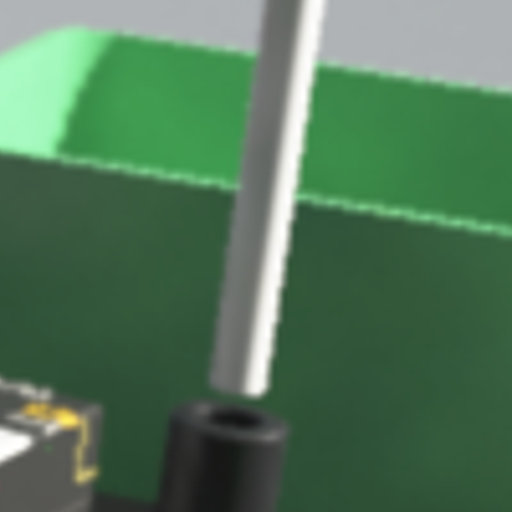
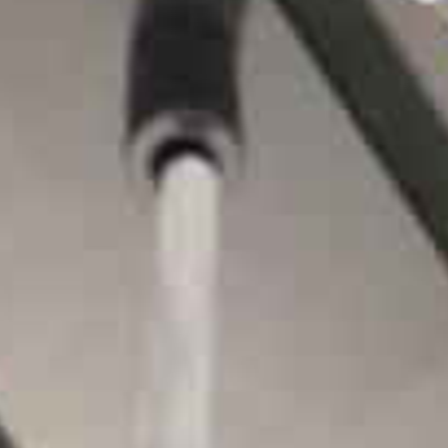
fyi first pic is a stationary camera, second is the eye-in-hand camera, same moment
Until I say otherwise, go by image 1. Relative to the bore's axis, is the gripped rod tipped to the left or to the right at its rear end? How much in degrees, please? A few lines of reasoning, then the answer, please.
Tip at (235,385)
30 mm back along its center line: (277,102)
If it were straight, that would be at (281,101)
The difference has a component of 3.3 px to the left
At about 10.05 px/mm, that's 3.3 / 10.05 = 0.3 mm
Its rear end leans asin(0.3 / 30) = 1° that way, so its tip points to the right
=> left, 1°
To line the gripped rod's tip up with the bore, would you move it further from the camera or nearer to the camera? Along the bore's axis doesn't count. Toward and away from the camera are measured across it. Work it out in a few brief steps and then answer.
Image 1: tip at (235,385), bore at (229,417)
Image 2: tip at (190,183), bore at (184,165)
Let g be the gap along the axis, d the offset away from image 1's camera, and s the offset to the right in image 1
s ≈ 0.1 mm
In image 1 it looks 3.4 mm out along the axis: 0.96 g + 0.28 d = 3.4
In image 2 it looks 0.6 mm across the axis (right is positive): 0.93 d - 0.38 s = 0.6
Solving: g = 3.3 mm, d = 0.7 mm
=> nearer
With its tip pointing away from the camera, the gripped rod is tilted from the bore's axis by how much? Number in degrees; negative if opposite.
2
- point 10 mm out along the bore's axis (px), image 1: (244,325)
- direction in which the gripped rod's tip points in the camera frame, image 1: [-0.09, 0.93, 0.37]
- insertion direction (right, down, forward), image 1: [-0.11, 0.94, 0.33]
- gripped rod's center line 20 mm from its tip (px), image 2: (184,276)
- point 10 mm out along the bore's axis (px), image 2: (184,210)
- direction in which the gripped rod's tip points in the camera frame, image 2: [0.04, -0.45, 0.89]
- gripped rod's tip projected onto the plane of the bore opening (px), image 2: (189,168)
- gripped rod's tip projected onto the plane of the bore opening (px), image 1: (231,415)
